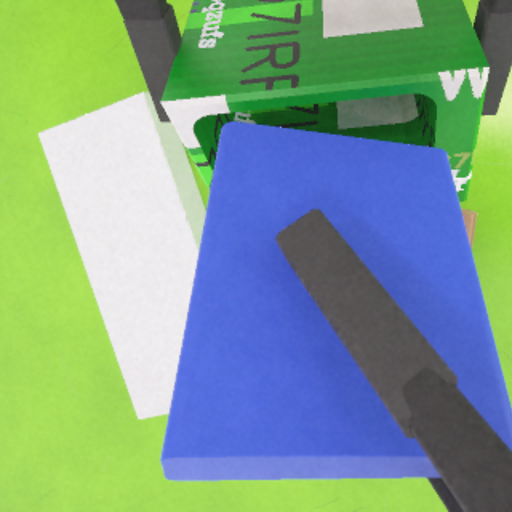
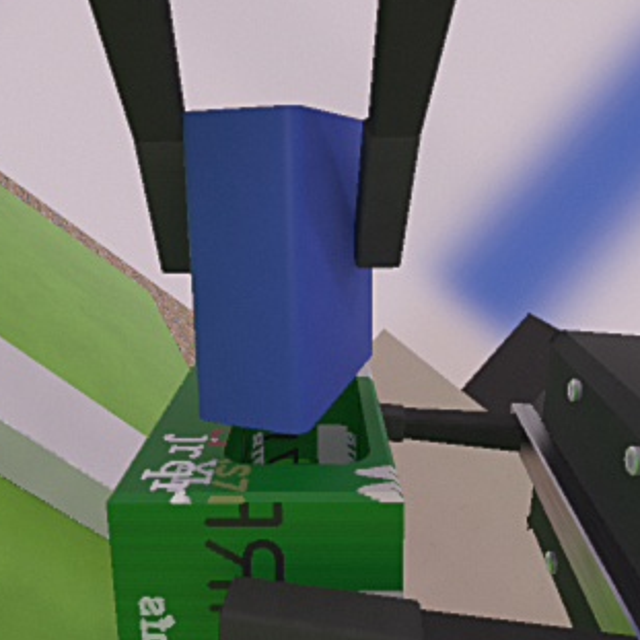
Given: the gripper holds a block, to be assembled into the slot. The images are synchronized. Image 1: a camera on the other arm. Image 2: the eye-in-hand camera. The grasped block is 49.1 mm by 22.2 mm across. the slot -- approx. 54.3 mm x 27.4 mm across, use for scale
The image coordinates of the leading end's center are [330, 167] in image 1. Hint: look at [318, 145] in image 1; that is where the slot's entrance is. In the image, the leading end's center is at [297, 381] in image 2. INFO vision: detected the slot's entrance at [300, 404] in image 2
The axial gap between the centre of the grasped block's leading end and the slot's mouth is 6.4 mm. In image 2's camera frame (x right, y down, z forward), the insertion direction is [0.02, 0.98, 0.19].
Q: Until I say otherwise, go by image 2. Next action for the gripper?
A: Twist the block 20° counterclockwise, as seen from its tail end. Move the block 2.5 mm to the far side. Then slide it straight in.
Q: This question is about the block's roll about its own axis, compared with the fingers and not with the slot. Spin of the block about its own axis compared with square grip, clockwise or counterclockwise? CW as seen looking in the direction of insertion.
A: Clockwise
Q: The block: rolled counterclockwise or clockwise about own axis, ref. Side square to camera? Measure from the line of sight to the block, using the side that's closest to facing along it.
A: Clockwise
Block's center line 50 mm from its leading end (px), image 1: [338, 427]
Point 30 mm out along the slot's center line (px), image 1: [320, 265]
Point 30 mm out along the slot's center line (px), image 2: [297, 271]
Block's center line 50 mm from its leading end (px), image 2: [291, 144]
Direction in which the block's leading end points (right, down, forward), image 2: [0.02, 0.98, 0.19]
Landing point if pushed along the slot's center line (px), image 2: [297, 408]
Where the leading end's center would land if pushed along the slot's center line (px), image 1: [329, 146]
